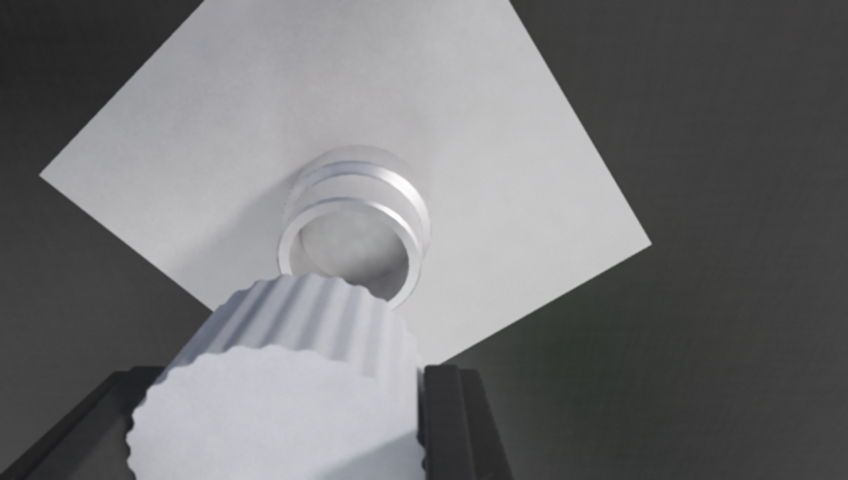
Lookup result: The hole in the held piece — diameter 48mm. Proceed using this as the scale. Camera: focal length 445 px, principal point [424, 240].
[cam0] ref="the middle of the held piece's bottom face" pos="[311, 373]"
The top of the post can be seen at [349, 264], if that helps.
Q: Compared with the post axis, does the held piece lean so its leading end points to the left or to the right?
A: right

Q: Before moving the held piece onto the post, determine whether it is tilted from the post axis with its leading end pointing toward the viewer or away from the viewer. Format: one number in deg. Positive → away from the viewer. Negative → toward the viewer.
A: 9

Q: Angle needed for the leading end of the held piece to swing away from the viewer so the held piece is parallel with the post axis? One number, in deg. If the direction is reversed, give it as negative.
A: -9

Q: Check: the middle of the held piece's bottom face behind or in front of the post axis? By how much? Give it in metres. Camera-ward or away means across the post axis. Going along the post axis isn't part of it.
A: behind, 0.0044 m

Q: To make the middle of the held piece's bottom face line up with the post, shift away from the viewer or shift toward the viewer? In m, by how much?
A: toward, 0.0044 m

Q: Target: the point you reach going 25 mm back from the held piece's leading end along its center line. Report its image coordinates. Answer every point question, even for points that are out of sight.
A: [282, 459]

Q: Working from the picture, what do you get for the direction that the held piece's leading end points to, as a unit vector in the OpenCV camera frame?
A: [-0.02, -0.35, 0.94]

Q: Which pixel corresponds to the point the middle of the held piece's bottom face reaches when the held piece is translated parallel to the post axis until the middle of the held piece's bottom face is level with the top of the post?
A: [338, 273]

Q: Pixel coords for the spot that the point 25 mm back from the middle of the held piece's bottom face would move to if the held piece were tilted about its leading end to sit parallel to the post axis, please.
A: [284, 473]

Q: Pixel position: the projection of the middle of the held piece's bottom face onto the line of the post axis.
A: [326, 363]
